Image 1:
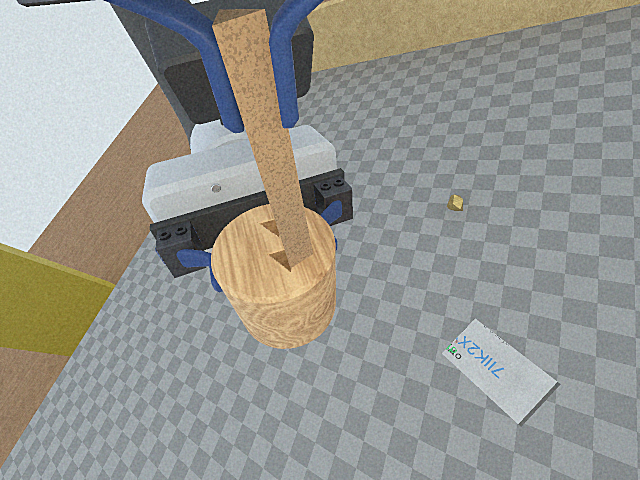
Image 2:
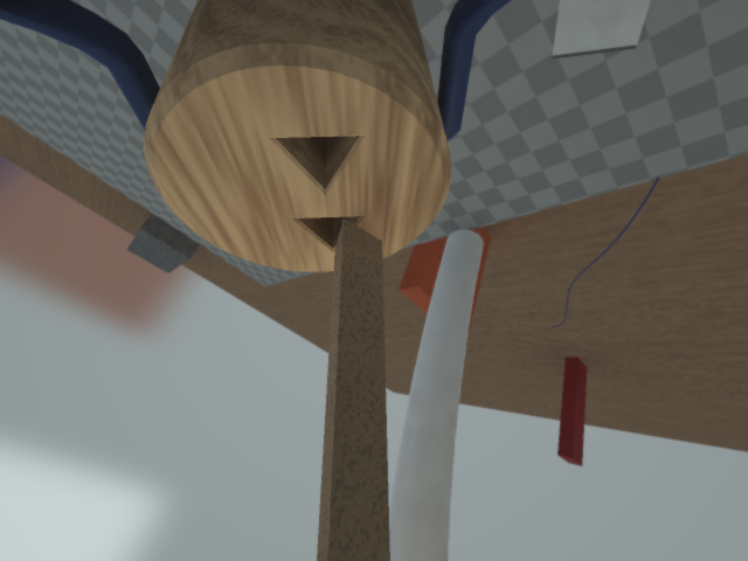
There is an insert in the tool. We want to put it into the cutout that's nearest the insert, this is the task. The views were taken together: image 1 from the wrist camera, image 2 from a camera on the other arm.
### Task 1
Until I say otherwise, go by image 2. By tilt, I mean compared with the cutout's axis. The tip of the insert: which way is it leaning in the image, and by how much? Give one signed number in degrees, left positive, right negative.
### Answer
-3°
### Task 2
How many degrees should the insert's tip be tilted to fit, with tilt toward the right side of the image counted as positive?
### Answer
-3°
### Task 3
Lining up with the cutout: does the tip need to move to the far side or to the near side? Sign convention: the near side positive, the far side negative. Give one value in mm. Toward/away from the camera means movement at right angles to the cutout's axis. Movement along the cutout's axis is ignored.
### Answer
2
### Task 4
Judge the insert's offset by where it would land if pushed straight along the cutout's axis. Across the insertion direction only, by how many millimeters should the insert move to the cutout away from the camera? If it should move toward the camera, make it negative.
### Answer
-2 mm
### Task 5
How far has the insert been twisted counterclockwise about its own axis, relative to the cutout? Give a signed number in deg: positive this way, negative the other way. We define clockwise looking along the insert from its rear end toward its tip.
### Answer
-43
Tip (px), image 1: (297, 256)
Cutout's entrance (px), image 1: (285, 256)
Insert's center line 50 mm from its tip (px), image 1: (269, 150)
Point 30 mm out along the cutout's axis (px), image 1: (272, 202)
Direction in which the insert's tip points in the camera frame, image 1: [0.12, 0.62, 0.77]
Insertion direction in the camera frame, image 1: [0.07, 0.64, 0.77]
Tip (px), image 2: (353, 236)
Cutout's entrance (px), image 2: (330, 230)
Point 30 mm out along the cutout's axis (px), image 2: (329, 377)
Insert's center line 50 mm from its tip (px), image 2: (346, 528)
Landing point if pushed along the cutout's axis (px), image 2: (353, 235)
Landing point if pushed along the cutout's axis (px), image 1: (297, 256)
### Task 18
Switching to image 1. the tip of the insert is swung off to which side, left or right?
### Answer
right
